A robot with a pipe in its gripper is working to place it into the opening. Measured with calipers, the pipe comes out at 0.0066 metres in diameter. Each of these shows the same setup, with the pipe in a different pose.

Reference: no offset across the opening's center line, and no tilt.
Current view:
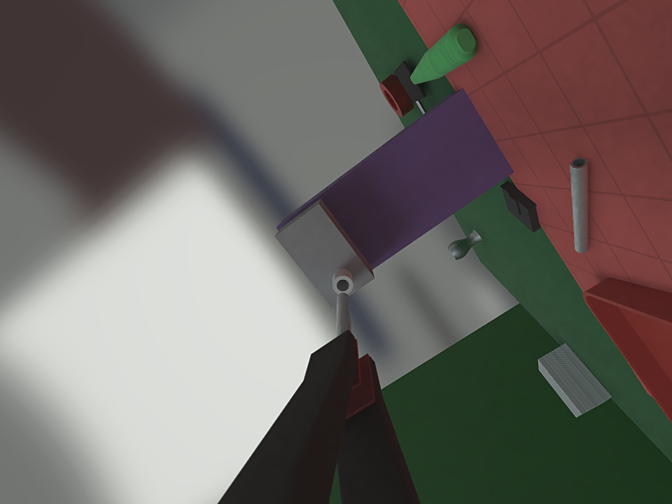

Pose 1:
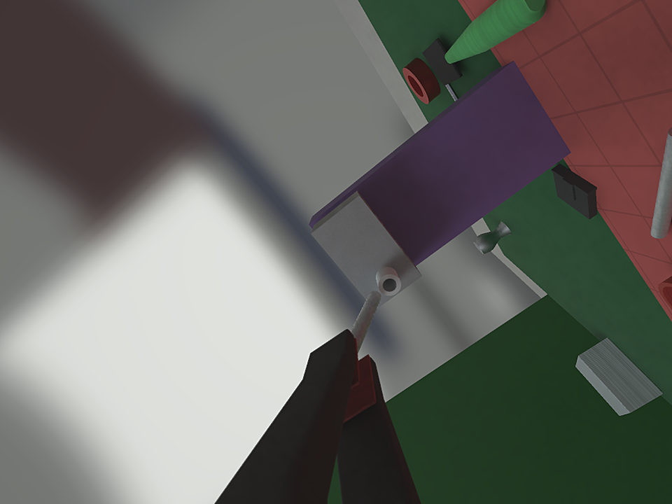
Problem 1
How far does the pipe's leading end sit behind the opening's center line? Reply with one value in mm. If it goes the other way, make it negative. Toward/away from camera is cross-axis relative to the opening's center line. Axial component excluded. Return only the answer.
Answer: 3.1
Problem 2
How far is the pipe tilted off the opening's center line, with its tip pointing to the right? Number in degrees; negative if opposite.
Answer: 16
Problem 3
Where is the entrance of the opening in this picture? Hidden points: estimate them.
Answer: x=389, y=285
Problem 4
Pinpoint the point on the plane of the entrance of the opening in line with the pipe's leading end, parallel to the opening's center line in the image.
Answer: x=374, y=295
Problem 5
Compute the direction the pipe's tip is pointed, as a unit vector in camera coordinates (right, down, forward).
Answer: [0.28, -0.29, 0.92]

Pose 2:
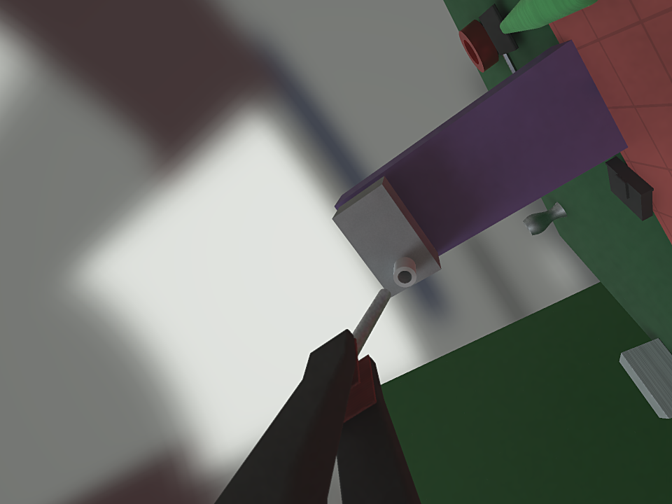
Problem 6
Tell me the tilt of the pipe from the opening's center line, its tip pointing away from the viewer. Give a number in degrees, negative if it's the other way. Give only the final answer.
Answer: 2
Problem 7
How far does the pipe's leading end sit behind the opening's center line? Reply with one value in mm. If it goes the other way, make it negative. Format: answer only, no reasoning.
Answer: 7.0
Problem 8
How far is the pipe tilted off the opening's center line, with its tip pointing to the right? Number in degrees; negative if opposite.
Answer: 11
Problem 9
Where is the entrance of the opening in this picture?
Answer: x=404, y=277
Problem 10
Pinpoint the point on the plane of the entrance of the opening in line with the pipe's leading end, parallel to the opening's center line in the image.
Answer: x=385, y=287
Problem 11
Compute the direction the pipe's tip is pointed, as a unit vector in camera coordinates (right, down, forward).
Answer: [0.36, -0.31, 0.88]

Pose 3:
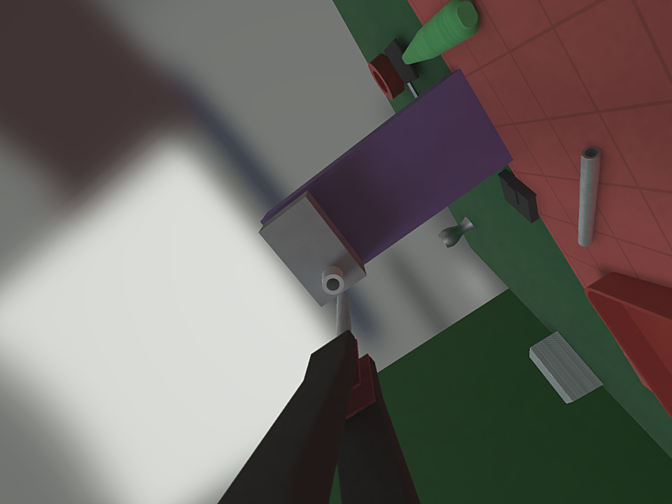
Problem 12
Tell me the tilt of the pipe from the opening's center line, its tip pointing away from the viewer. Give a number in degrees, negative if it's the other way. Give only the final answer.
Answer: 3
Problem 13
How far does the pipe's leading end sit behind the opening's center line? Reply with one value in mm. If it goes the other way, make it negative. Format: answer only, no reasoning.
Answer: 5.7
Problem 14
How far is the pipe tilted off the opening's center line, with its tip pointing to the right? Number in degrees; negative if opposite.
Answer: 2
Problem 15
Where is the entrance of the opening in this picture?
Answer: x=333, y=284
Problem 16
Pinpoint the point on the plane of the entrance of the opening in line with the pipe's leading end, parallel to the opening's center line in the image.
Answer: x=342, y=293
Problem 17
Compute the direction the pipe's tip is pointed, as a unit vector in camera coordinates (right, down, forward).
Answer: [0.01, -0.26, 0.97]

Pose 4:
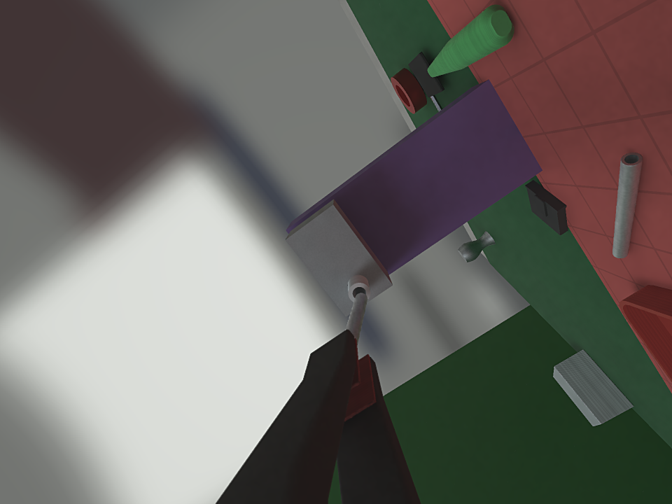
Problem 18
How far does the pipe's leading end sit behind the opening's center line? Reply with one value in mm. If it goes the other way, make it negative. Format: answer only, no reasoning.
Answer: 1.8
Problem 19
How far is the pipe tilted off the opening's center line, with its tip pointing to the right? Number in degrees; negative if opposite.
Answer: 9
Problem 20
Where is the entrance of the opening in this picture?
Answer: x=359, y=293
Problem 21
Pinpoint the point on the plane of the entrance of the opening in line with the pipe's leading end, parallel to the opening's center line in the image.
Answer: x=361, y=296
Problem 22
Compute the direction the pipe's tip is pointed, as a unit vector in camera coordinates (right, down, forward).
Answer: [0.17, -0.26, 0.95]

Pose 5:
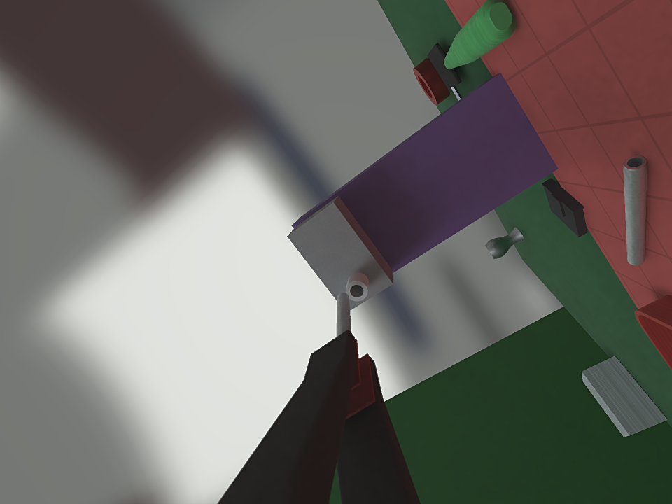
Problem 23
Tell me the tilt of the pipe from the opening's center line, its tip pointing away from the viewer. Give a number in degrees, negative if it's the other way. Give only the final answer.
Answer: 3
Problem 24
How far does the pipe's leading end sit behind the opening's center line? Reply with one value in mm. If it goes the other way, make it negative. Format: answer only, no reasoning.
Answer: 3.6
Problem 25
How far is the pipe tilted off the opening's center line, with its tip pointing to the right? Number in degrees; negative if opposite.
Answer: -6
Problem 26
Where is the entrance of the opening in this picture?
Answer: x=356, y=291
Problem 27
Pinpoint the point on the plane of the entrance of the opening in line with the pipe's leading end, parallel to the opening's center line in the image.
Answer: x=344, y=294
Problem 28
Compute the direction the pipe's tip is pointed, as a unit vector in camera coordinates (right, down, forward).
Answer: [0.01, -0.26, 0.97]

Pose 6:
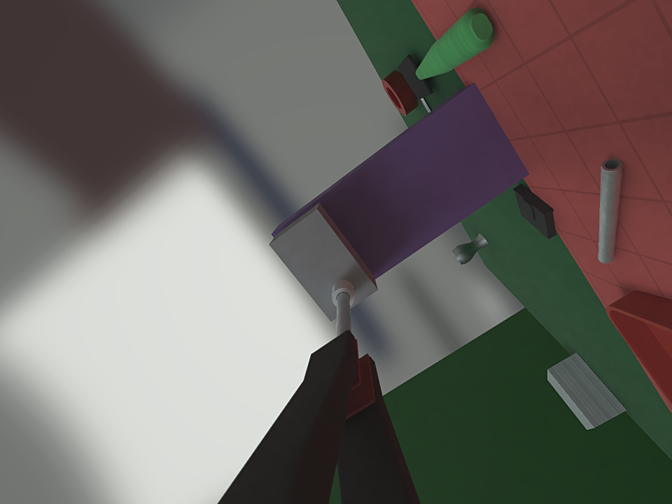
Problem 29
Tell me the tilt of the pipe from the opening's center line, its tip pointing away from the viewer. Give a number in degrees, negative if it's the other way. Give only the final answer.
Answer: 0
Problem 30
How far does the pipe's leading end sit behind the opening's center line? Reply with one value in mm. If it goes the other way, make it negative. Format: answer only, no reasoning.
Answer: -0.1
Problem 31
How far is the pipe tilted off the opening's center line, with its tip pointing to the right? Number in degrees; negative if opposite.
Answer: 0
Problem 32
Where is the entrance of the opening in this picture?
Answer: x=343, y=298
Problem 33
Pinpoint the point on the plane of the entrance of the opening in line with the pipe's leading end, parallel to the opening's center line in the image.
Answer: x=343, y=298
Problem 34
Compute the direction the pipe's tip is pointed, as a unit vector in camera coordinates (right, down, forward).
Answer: [0.01, -0.26, 0.97]

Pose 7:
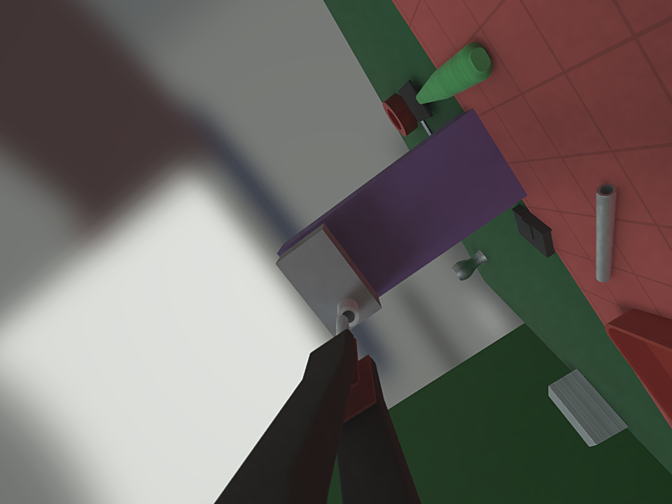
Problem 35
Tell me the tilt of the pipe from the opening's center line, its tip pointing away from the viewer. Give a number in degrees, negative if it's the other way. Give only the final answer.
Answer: 9
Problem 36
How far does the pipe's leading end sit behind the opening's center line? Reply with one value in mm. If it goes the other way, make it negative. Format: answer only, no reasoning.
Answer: 1.0
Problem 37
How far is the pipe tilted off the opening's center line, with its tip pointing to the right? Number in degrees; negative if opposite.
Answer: -1
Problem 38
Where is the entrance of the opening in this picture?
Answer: x=348, y=316
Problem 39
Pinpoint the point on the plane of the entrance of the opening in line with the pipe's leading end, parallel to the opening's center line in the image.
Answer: x=341, y=318
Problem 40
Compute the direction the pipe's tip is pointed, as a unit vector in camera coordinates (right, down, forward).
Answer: [-0.01, -0.06, 1.00]
